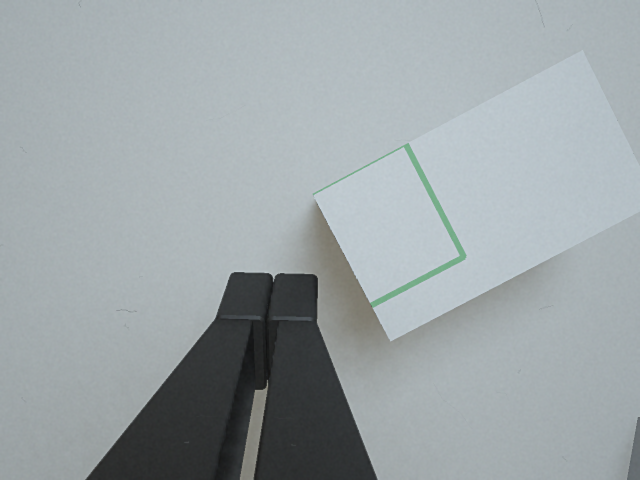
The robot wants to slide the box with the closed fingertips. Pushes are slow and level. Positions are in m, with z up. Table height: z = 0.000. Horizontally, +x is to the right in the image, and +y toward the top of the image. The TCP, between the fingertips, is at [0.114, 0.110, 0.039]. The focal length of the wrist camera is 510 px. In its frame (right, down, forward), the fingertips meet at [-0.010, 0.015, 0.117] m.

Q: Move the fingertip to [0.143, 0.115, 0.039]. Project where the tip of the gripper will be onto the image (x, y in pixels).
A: [404, 284]

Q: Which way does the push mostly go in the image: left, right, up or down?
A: right

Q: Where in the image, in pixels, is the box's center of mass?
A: [456, 200]

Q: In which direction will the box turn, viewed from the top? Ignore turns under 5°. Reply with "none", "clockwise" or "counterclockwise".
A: counterclockwise

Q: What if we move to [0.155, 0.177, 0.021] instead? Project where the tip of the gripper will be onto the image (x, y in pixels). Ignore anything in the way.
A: [440, 35]

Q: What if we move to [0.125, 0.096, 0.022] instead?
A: [323, 346]
